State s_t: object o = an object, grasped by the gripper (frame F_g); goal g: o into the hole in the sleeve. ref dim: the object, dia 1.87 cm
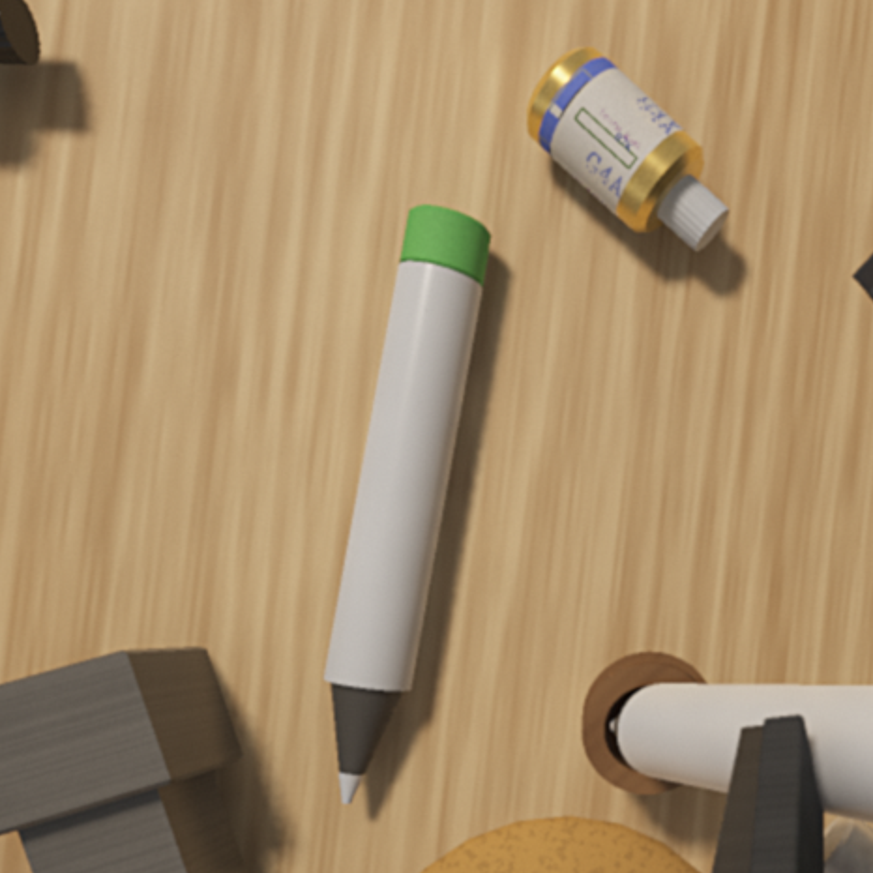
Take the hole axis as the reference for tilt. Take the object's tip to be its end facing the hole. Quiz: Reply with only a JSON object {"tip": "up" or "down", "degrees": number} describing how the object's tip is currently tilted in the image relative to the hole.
{"tip": "down", "degrees": 2.6}

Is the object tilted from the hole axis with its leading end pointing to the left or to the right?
left

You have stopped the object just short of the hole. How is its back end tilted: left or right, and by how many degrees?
Right, 22.0°

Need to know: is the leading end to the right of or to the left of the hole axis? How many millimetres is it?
left, 7.5 mm

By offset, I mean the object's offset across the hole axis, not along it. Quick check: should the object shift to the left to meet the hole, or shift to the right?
It should shift to the right.

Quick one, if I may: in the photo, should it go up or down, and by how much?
Down, 1.2 mm

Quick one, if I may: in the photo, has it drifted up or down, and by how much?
Up, 1.2 mm
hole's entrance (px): (648, 729)
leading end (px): (614, 725)
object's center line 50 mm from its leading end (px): (709, 735)
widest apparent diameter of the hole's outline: 89 px
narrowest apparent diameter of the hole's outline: 86 px
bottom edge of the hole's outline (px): (648, 772)

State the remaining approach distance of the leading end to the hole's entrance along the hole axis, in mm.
Hard to tell when looking along the axis: about 0 to 17 mm. A side view would settle it.
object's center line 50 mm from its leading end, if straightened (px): (602, 753)
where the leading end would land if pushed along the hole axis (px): (614, 724)
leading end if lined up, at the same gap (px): (648, 730)
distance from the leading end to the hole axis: 7.6 mm
